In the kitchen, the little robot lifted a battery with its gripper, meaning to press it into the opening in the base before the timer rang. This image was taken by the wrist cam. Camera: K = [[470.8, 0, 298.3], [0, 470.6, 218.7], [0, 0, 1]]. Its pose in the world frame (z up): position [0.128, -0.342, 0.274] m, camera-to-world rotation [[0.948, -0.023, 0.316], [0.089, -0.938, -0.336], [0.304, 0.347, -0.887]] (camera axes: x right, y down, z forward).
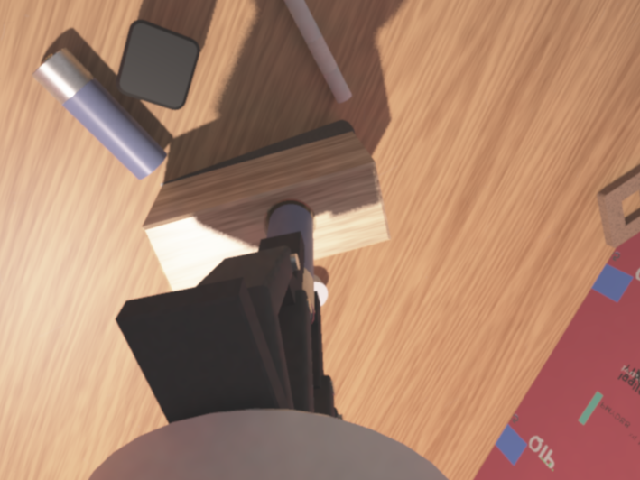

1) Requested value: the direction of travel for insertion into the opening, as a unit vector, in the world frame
[0.22, 0.08, -0.97]

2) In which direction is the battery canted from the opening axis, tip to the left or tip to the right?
Right

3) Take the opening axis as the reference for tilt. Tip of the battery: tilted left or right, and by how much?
Right by 6.2°

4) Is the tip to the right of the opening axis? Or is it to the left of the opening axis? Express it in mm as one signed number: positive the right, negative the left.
1

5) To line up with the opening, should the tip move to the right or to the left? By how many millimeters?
Left, 1 mm

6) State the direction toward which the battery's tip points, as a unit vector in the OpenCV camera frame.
[0.02, -0.44, 0.90]

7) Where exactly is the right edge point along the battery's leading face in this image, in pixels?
(313, 221)

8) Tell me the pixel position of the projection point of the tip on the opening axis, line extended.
(290, 225)

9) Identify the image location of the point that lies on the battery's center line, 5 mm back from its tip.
(290, 228)

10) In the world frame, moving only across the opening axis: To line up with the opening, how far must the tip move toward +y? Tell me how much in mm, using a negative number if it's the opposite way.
-1

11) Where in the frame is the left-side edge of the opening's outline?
(265, 227)

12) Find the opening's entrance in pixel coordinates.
(289, 223)

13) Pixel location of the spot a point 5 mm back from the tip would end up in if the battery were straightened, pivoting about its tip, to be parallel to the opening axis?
(292, 228)

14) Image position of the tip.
(291, 224)

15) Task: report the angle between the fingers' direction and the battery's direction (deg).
0.0°

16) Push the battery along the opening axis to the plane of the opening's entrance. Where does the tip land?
(290, 221)

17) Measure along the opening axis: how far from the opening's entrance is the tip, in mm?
2 mm

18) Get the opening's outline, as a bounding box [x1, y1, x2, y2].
[265, 201, 313, 245]

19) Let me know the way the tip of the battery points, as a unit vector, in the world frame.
[0.32, 0.11, -0.94]
